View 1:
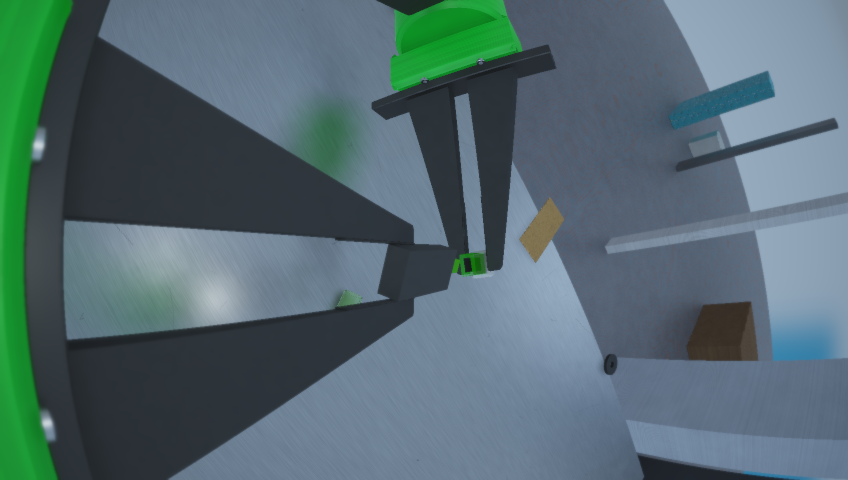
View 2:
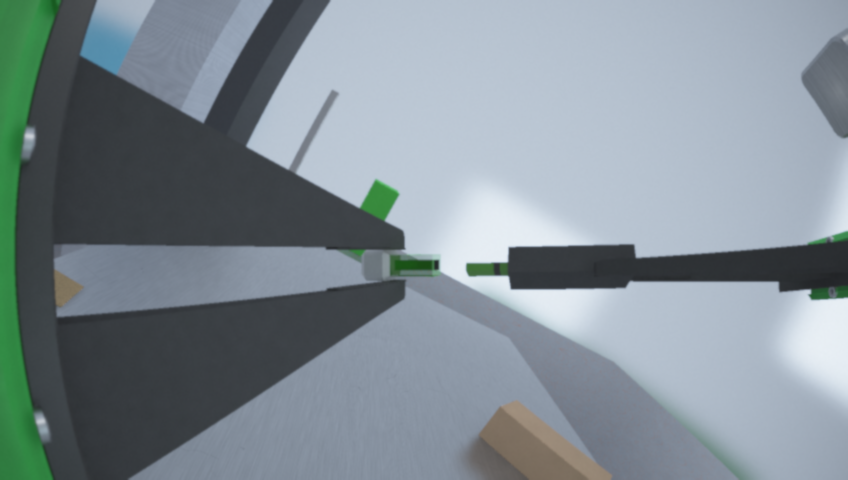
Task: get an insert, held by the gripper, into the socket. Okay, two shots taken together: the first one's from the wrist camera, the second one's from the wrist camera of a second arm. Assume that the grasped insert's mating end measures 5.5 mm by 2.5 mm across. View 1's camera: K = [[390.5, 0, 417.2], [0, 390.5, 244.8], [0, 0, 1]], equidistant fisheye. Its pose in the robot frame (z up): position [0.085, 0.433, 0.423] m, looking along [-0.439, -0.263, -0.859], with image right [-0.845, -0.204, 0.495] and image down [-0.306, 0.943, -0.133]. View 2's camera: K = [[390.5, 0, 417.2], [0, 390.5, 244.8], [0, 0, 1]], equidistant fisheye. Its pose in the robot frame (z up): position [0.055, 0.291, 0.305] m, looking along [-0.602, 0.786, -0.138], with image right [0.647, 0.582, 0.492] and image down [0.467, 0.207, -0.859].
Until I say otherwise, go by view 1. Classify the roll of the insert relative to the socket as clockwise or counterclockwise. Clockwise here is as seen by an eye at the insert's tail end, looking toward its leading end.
clockwise
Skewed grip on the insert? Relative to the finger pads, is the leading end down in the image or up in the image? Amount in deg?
up, 2°
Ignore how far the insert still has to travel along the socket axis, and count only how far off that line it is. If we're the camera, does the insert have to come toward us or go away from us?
toward us
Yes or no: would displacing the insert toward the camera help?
Yes
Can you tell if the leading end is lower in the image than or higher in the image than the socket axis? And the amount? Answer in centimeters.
0.00 cm
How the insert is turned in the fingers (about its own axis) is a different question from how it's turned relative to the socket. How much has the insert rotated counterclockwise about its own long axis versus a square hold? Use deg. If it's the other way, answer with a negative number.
-16
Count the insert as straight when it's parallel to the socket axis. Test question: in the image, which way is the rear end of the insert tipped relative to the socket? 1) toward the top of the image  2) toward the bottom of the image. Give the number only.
2
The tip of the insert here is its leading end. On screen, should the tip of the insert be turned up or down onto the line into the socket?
down
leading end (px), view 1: (456, 265)
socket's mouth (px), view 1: (467, 264)
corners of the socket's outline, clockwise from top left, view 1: (463, 258), (470, 257), (472, 271), (465, 272)
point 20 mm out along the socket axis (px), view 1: (449, 265)
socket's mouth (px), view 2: (436, 264)
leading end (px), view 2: (466, 269)
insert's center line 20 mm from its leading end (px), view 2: (532, 269)
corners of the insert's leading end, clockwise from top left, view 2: (465, 262), (468, 269), (468, 276), (465, 270)
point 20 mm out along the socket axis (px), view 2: (500, 264)
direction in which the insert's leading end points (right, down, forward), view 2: [-0.96, 0.02, 0.29]
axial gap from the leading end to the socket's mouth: 0.96 cm
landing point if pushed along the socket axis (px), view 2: (436, 269)
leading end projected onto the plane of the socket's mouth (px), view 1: (464, 265)
